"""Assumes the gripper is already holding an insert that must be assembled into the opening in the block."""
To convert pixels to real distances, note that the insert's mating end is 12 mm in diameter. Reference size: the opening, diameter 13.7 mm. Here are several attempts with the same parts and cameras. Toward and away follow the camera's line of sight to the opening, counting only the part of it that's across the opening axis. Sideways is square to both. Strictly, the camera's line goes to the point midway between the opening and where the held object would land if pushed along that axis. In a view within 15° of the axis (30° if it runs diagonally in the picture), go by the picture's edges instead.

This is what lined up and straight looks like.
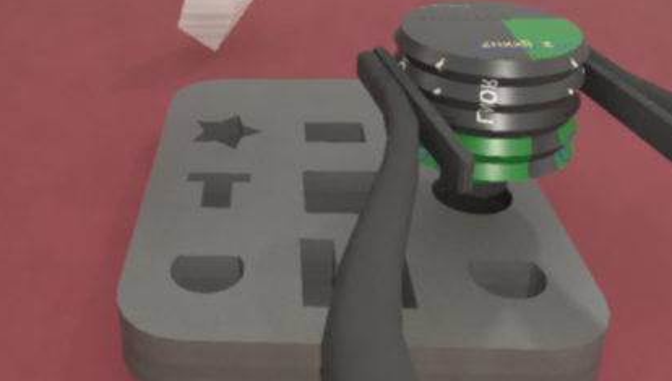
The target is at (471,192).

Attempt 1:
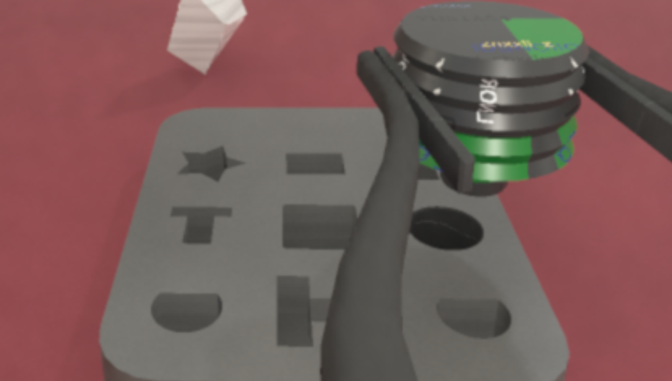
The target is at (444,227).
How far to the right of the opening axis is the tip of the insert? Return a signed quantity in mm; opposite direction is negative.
4.3
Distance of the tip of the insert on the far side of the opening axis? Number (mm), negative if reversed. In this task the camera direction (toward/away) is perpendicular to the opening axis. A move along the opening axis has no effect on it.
-0.5
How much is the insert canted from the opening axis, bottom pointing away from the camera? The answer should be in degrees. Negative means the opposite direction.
0
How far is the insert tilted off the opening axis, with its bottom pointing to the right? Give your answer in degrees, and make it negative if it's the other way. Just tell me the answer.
0
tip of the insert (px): (473,179)

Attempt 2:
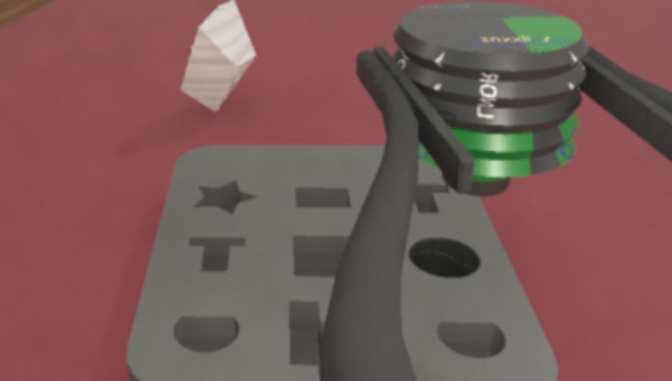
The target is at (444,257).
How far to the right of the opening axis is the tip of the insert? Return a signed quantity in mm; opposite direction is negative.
4.6
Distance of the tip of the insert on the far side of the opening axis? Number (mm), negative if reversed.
-10.2
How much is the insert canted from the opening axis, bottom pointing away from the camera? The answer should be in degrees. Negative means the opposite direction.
0
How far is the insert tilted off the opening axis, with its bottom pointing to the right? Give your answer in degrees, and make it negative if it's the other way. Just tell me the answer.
0
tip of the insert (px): (475,180)

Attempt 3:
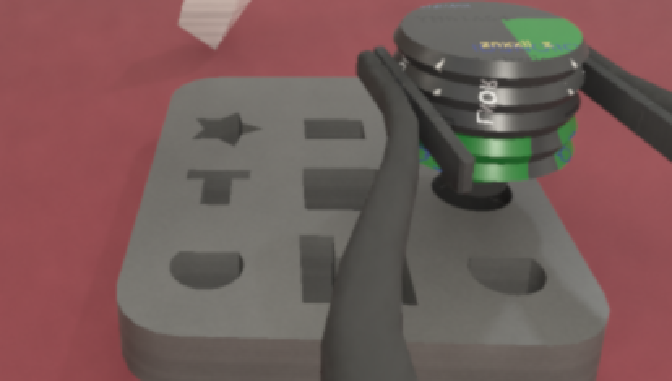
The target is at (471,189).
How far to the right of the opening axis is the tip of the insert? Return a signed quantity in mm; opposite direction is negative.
0.1
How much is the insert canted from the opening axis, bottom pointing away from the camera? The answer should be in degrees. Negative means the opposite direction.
0
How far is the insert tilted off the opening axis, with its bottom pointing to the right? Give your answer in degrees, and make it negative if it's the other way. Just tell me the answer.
0
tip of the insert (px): (473,179)

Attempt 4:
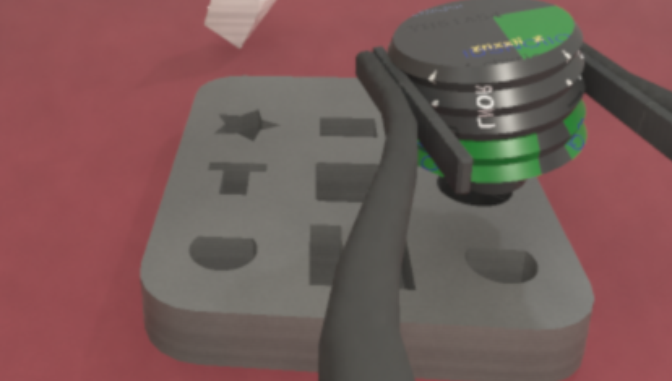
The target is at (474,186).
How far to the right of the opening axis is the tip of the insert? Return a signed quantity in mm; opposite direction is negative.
3.3
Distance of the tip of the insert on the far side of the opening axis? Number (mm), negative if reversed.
-7.5
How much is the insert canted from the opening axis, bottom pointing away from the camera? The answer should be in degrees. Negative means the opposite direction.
4
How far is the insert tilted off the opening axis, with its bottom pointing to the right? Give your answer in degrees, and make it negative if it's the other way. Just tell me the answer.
9
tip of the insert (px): (493,176)
